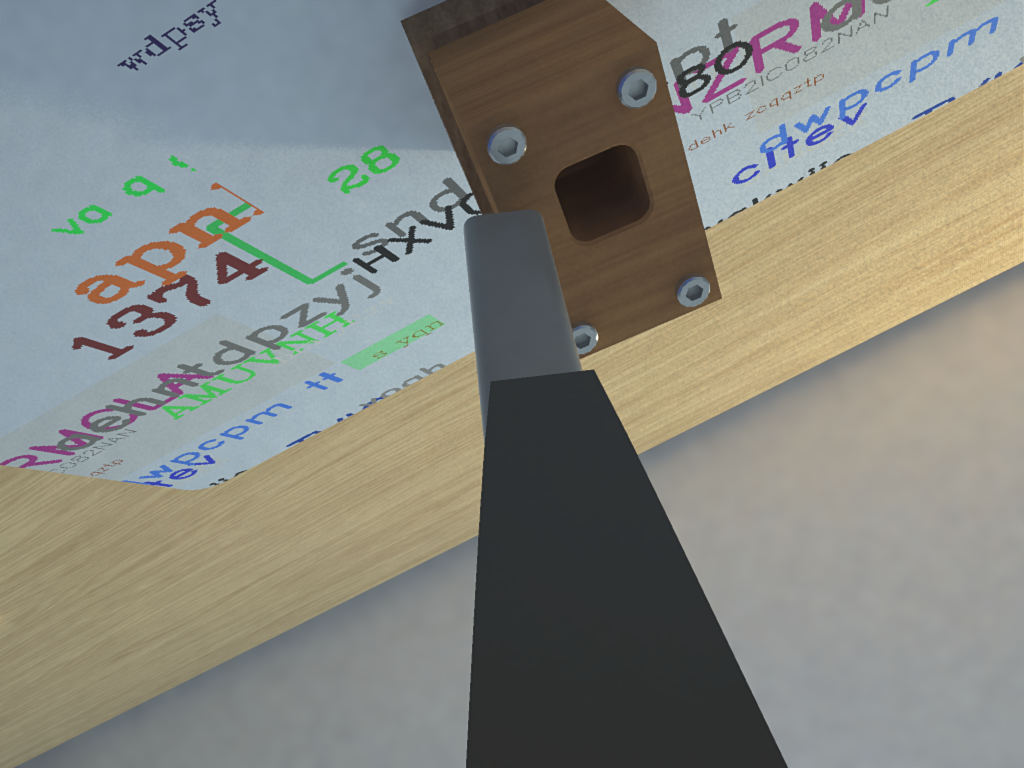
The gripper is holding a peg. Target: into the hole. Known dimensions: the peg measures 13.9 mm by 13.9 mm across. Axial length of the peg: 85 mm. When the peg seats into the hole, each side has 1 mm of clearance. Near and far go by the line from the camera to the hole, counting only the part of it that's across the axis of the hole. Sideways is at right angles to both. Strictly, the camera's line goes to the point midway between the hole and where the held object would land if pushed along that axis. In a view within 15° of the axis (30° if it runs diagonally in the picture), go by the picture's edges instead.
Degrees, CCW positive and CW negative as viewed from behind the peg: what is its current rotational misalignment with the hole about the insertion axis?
-15°
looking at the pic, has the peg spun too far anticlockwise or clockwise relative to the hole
clockwise
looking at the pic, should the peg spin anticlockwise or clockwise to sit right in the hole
anticlockwise
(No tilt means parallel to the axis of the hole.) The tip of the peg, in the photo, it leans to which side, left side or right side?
right
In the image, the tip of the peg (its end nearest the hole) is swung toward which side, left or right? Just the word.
right
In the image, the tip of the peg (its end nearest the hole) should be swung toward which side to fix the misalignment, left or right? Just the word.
left
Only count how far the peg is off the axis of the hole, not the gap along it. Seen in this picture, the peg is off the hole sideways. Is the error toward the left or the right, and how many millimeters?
Toward the left, 19.6 mm
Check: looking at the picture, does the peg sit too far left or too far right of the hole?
Too far left
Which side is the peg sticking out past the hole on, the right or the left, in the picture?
left
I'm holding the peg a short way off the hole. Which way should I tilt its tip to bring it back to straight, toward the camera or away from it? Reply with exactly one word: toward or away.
toward
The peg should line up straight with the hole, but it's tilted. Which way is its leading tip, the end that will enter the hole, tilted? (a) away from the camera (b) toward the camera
a
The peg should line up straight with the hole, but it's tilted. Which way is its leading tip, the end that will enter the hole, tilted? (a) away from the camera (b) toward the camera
a
